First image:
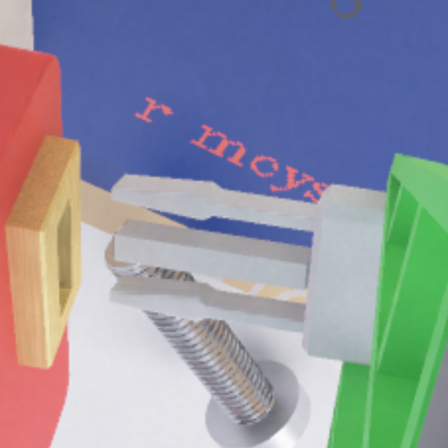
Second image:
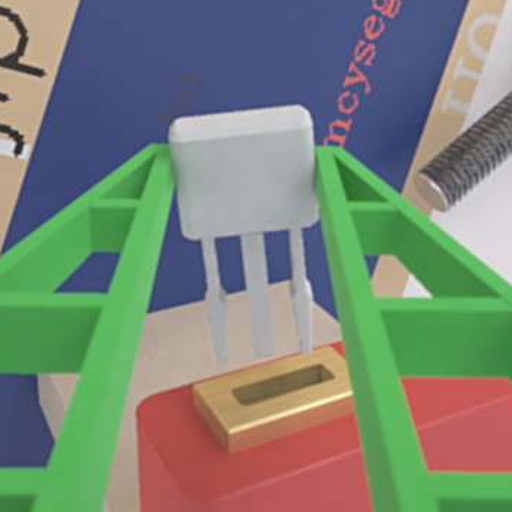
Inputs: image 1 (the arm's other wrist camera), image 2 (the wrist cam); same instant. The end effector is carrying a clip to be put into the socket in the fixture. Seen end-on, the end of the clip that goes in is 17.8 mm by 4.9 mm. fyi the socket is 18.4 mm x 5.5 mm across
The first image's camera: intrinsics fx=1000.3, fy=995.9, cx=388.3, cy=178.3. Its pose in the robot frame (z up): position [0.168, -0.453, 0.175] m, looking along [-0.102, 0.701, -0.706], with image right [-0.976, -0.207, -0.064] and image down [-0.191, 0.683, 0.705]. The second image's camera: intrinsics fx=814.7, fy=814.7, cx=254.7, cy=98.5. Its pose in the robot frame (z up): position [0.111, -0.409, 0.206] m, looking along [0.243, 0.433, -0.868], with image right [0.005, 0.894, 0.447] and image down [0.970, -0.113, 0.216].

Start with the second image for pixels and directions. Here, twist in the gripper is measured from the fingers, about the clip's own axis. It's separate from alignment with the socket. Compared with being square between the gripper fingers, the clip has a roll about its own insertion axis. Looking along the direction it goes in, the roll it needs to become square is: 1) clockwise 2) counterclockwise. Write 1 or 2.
1
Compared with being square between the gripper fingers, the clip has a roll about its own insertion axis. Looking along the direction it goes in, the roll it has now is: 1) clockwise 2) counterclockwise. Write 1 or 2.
2
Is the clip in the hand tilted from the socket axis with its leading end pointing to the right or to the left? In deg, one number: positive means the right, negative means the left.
4.7
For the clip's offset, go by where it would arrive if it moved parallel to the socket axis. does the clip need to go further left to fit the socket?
no
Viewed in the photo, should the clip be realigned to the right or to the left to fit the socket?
Right
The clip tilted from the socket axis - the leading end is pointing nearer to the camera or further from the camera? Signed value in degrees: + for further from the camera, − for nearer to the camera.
7.7
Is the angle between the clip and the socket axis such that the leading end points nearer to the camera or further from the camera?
Further
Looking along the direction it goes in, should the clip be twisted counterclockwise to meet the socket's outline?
Yes.
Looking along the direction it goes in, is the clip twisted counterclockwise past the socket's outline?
No.
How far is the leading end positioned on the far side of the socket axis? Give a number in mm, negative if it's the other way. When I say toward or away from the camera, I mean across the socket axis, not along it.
1.5
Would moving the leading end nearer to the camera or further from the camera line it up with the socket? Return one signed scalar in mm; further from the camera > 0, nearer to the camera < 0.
-1.5
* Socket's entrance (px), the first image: (65, 259)
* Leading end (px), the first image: (117, 238)
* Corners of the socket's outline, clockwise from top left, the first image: (70, 194), (72, 287), (60, 320), (56, 228)
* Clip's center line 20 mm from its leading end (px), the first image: (273, 263)
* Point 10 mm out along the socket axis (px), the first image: (145, 274)
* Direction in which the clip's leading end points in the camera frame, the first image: [-0.99, -0.15, 0.05]
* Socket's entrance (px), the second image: (283, 384)
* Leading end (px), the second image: (263, 349)
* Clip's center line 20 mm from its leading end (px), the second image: (253, 250)
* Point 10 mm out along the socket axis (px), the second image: (284, 331)
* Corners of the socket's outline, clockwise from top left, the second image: (228, 389), (321, 362), (337, 378), (242, 407)
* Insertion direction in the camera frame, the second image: [0.00, 0.97, 0.24]
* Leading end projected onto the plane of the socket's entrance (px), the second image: (263, 378)
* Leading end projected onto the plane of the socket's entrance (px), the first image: (71, 230)
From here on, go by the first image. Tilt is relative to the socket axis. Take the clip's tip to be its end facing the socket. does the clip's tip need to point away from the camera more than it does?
no
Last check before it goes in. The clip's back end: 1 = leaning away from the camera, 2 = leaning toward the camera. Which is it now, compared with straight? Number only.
2
